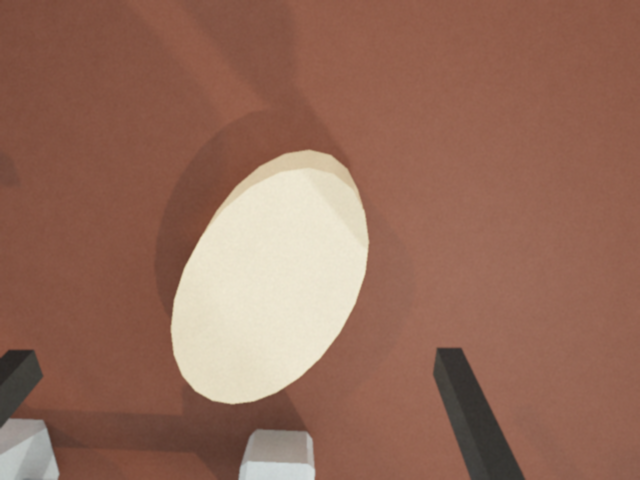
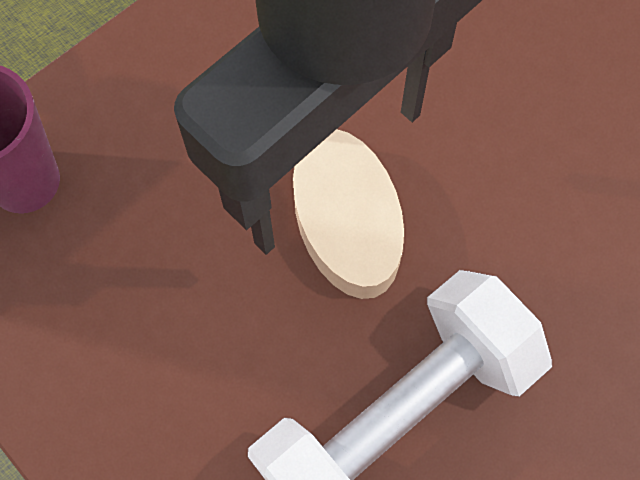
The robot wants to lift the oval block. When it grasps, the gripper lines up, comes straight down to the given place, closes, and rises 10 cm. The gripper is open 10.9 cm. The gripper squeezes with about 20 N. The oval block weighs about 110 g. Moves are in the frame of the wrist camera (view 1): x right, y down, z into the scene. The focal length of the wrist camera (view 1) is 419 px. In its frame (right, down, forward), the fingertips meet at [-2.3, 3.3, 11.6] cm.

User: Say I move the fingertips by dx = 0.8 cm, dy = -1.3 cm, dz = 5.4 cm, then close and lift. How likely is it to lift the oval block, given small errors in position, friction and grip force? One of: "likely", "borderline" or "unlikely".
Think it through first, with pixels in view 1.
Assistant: Open fingertips: [149, 289] and [417, 289]
Their height above the table: 0.7 cm
Way in: clear.
The fingers overlap it by 1.8 cm from their tips.
Width at the pads: 6.5 cm
Once gripped, the pads press on it about 15° from head-on.
Weight: about 110 g
Center of mass: [268, 284], 0.6 cm horizontally from the middle of where it's gripped
The pads can hold that.
Answer: likely
